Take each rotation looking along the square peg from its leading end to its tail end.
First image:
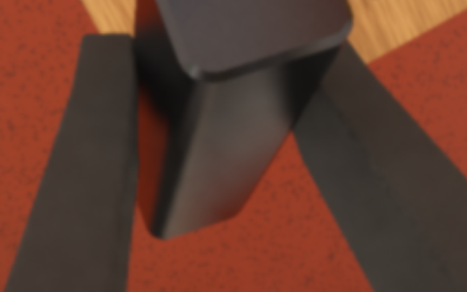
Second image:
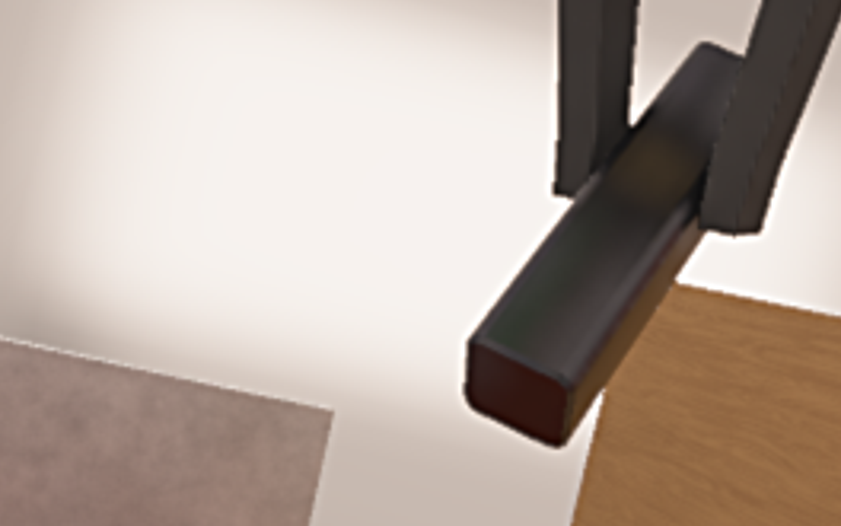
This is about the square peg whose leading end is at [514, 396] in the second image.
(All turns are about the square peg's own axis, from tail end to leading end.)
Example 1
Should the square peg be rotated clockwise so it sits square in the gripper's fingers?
No
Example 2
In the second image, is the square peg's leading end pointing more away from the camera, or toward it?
Toward
